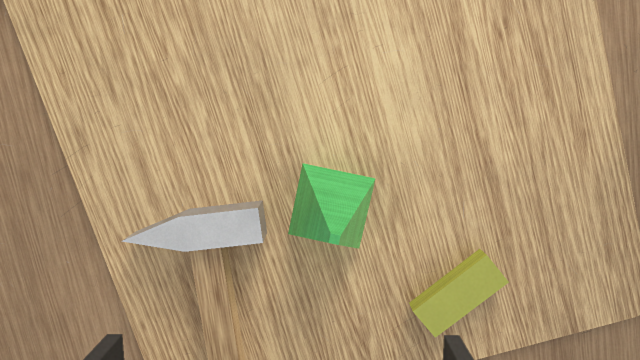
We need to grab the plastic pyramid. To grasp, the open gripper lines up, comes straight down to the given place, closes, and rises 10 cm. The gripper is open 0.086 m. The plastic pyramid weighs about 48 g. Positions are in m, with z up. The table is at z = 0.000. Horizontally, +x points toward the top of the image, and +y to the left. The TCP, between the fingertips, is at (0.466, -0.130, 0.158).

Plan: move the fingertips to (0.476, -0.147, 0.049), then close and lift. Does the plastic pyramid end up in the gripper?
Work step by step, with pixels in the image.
Open fingertips: (248, 215) and (417, 215)
Their height above the table: 0.049 m
Way in: clear.
The fingers overlap it by 0.020 m from their tips.
Width at the pads: 0.016 m
Once gripped, the pads press on it about 20° from head-on.
Weight: about 48 g
Center of mass: (332, 213), 0.005 m horizontally from the middle of where it's gripped
The pads can hold that.
Answer: Yes
